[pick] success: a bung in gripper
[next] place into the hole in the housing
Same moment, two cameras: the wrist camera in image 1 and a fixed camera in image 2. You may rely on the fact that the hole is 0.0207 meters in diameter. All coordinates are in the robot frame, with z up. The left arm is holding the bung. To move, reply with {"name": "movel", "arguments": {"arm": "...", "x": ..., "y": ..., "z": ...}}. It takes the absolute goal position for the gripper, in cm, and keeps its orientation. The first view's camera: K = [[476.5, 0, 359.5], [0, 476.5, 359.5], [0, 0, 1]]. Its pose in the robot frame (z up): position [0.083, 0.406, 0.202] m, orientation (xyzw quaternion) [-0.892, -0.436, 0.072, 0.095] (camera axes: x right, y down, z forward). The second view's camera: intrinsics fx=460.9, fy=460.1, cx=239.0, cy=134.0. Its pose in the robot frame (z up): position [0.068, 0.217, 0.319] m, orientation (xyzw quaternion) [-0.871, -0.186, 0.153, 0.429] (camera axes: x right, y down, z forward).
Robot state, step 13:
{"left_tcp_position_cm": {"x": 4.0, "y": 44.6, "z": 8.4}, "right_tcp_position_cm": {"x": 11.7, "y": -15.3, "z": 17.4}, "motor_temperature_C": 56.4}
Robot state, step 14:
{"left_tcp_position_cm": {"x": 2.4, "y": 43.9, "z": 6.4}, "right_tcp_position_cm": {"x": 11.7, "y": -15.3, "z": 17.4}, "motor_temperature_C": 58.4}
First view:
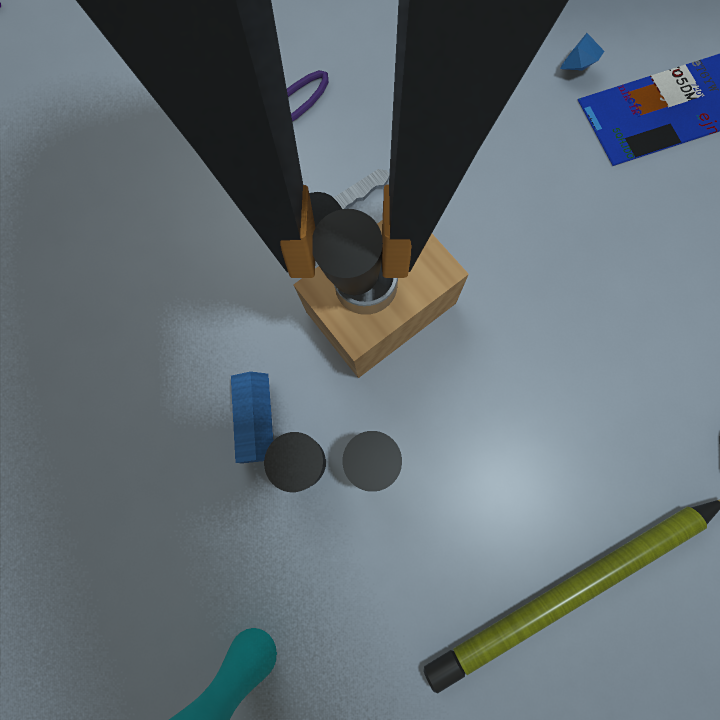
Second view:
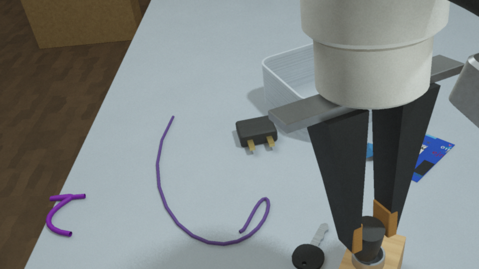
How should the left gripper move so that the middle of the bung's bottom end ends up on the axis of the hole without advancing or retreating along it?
{"name": "movel", "arguments": {"arm": "left", "x": 2.6, "y": 44.2, "z": 6.4}}
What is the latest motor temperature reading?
58.4 C
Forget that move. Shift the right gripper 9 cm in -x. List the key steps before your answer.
Now at {"x": 11.7, "y": -15.3, "z": 17.4}
Move by {"x": -9.0, "y": 0.0, "z": 0.0}
x: 11.7 - 9.0 = 2.7
y: -15.3 + 0.0 = -15.3
z: 17.4 + 0.0 = 17.4
=> {"name": "movel", "arguments": {"arm": "right", "x": 2.7, "y": -15.3, "z": 17.4}}
